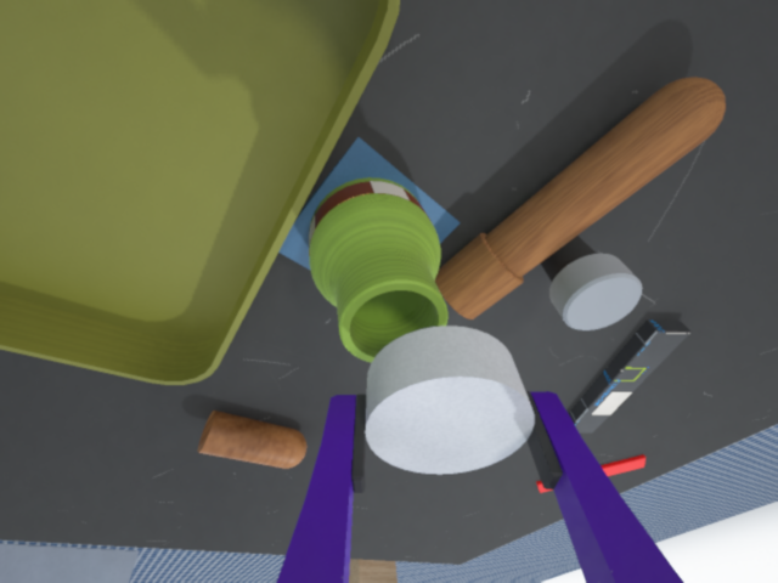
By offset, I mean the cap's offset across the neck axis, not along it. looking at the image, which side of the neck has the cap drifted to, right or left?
right
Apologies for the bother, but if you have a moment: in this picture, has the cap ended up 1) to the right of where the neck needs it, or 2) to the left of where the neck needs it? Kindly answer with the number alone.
1
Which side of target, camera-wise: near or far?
Far.
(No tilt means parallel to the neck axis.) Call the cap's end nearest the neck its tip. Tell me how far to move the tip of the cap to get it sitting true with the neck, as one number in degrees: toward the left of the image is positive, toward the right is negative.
8.5°
